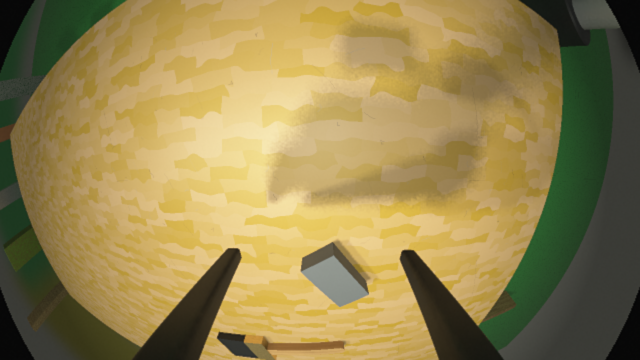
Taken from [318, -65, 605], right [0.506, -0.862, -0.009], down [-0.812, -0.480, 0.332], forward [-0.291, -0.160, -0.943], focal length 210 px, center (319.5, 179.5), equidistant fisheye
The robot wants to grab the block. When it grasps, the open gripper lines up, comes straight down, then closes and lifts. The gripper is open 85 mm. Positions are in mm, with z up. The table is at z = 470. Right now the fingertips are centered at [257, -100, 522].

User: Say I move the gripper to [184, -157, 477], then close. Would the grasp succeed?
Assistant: No.

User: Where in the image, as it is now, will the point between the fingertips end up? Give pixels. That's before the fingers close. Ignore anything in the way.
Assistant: [333, 298]
